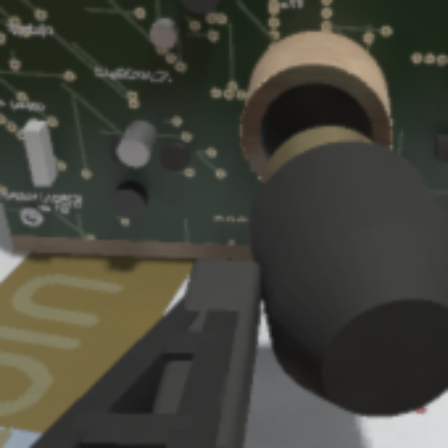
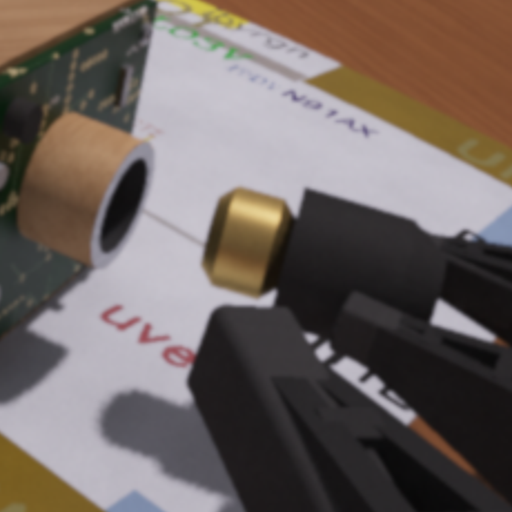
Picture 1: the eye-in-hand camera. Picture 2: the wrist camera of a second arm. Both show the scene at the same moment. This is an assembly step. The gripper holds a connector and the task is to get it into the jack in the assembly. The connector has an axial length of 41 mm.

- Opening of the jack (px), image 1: [316, 137]
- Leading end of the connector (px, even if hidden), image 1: [322, 178]
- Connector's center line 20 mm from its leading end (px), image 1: [352, 251]
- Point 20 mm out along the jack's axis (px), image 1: [313, 199]
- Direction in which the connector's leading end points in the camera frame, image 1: [-0.26, -0.57, 0.78]
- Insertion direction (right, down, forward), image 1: [-0.06, -0.60, 0.80]
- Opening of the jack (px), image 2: [123, 206]
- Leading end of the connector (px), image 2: [210, 231]
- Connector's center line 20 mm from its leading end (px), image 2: [319, 263]
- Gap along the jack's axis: 16 mm
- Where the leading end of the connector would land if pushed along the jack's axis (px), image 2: [128, 196]
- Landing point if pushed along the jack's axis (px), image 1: [324, 129]
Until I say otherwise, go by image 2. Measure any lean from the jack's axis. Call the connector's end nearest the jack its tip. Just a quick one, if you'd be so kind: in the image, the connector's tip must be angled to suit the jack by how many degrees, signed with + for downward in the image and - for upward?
-7°
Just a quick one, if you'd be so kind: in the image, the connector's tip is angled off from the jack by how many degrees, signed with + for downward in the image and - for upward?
+7°
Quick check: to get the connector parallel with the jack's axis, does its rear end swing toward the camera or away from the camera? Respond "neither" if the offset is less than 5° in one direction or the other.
Toward
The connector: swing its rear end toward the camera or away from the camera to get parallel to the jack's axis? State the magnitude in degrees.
9° toward
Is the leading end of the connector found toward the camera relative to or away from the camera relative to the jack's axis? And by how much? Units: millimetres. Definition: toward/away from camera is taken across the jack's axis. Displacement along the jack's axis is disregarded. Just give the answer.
0 mm
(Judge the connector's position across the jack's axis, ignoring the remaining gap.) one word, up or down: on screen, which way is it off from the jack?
up
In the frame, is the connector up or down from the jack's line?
It's up from the line in the frame.
